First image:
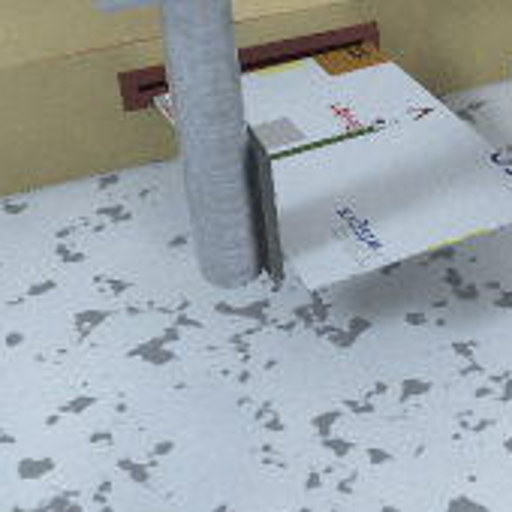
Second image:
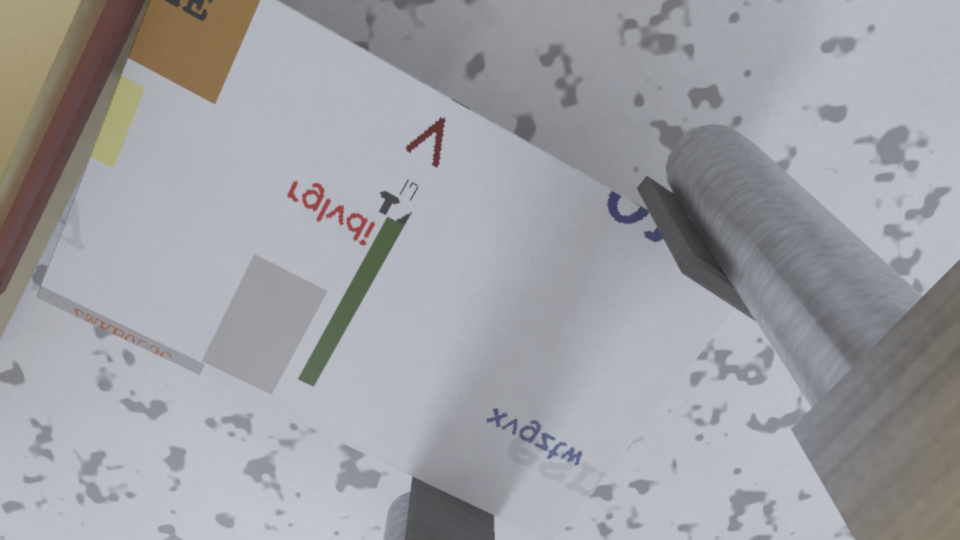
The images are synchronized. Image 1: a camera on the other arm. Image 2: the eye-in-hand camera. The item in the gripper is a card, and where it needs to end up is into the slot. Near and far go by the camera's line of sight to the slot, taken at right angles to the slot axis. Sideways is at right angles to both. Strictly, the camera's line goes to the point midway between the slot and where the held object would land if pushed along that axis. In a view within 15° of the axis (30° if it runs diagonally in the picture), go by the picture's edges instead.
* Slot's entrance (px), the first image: (255, 66)
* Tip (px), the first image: (265, 70)
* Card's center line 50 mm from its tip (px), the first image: (359, 162)
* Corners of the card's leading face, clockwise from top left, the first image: (158, 95), (364, 43), (364, 47), (159, 98)
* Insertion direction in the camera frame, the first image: [-0.48, -0.53, 0.70]
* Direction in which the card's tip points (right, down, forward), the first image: [-0.55, -0.48, 0.68]
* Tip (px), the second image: (98, 134)
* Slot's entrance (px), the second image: (72, 128)
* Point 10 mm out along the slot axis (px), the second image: (143, 169)
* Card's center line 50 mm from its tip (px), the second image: (435, 308)
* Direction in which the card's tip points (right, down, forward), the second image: [-0.87, -0.46, -0.17]
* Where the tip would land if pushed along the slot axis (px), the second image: (75, 120)
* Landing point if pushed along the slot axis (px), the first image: (261, 64)
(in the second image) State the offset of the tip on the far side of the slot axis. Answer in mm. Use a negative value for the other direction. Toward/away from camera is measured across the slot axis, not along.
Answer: -0.9
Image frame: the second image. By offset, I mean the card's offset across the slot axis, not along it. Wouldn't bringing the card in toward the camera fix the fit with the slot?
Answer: No
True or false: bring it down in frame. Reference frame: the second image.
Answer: True
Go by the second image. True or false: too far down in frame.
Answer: False
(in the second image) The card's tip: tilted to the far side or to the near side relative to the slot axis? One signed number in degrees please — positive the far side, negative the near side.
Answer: 4
